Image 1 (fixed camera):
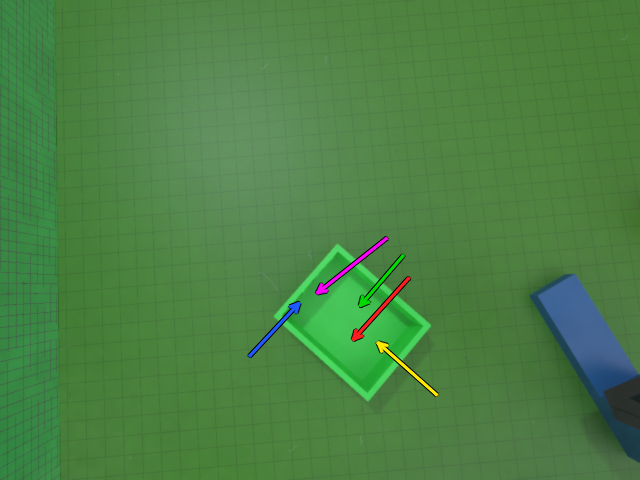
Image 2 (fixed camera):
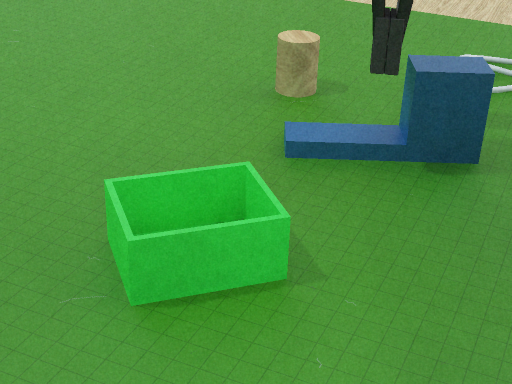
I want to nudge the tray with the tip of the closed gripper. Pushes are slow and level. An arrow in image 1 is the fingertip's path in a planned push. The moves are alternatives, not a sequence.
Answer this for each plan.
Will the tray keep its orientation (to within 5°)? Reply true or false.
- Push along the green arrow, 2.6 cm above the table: true
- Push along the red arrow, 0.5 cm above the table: false
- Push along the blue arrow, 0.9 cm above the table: false
